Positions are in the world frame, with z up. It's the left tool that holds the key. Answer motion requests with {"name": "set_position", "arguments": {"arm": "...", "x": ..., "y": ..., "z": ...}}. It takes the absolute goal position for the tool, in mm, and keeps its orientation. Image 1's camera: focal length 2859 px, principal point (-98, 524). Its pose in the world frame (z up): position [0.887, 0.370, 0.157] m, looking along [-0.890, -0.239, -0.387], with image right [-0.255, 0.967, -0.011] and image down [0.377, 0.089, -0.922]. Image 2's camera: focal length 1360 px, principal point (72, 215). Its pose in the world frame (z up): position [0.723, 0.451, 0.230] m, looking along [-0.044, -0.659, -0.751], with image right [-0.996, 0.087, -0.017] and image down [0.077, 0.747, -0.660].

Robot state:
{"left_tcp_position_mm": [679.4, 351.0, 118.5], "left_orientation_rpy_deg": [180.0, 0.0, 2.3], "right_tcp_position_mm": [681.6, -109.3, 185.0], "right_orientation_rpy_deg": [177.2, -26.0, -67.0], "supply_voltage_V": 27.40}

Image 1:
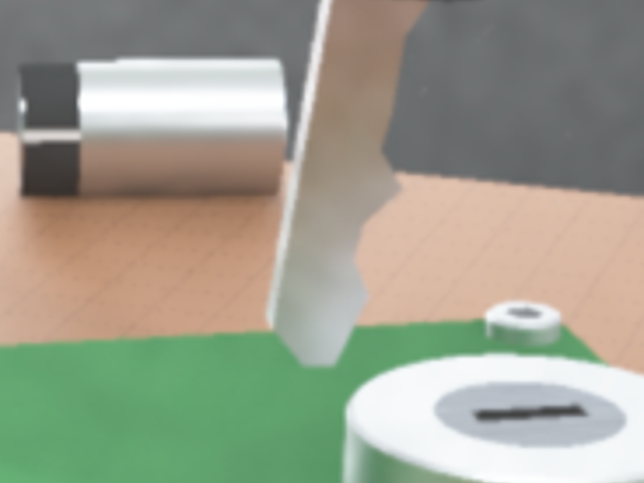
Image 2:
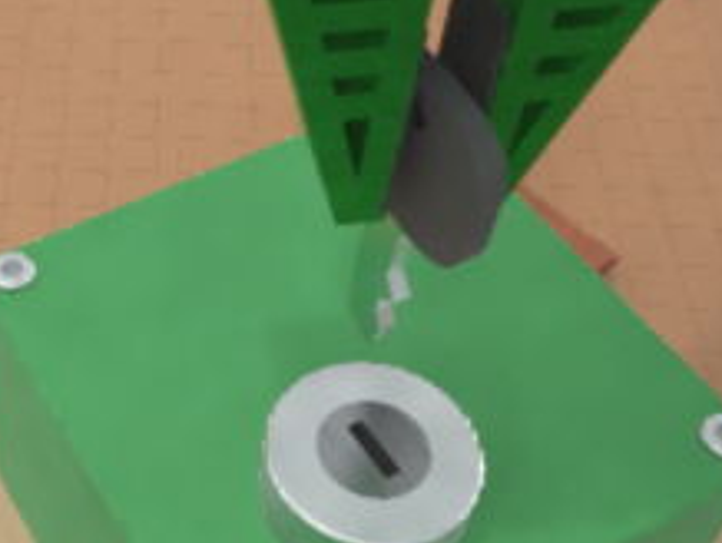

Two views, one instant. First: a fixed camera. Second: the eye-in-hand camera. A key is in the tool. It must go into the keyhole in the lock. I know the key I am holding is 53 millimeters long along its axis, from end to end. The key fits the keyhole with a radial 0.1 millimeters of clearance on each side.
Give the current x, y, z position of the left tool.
[679.4, 351.0, 118.5]

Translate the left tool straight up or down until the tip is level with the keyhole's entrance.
{"name": "set_position", "arguments": {"arm": "left", "x": 679.4, "y": 351.0, "z": 116.6}}

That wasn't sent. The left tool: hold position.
{"name": "set_position", "arguments": {"arm": "left", "x": 679.4, "y": 351.0, "z": 118.5}}
